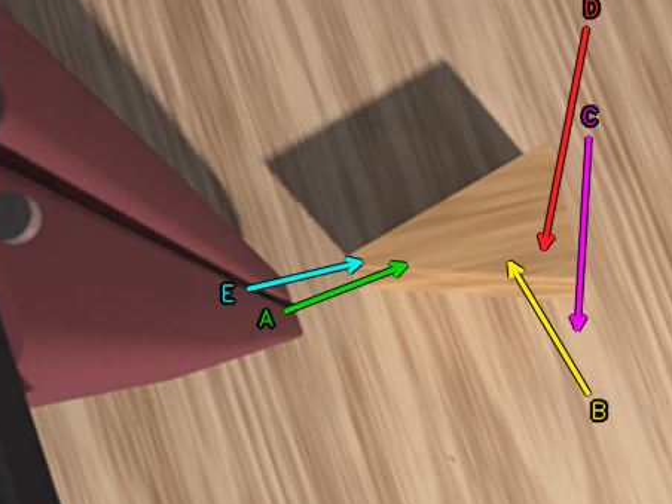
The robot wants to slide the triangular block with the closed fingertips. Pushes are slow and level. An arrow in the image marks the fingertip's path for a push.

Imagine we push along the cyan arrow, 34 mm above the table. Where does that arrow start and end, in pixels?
From (249, 288) to (360, 262)

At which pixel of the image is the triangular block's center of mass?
(496, 243)

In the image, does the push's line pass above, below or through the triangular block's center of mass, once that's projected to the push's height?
Through it

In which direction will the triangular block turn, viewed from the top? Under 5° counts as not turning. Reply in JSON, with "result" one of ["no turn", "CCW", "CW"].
{"result": "no turn"}
